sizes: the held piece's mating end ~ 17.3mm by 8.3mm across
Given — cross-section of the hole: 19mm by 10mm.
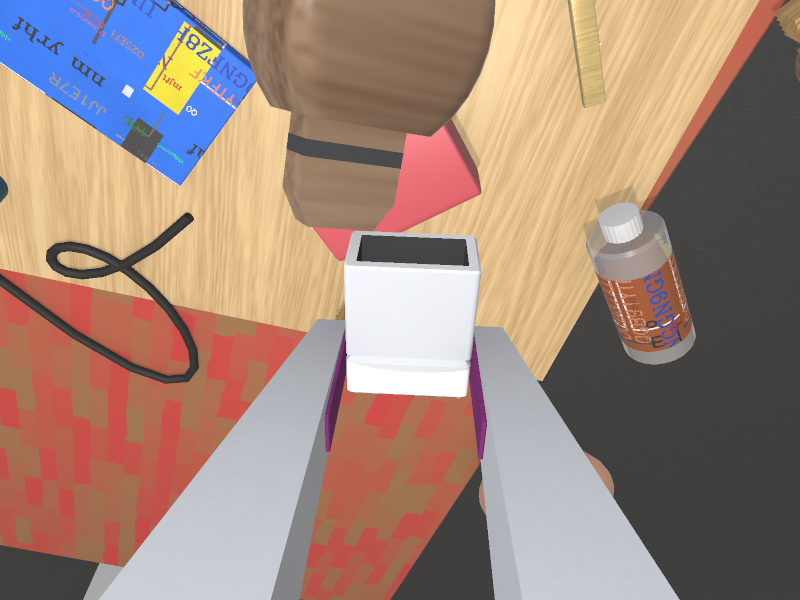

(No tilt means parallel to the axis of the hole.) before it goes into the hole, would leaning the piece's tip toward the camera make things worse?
yes

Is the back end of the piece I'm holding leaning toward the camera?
No.

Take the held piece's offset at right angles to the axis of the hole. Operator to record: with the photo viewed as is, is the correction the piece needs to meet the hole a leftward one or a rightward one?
Rightward

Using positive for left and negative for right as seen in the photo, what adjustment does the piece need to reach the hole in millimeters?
-13.7 mm

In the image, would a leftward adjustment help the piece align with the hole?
No

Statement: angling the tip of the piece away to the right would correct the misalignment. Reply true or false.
true

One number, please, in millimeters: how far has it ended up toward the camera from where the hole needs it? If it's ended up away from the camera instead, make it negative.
-2.0 mm
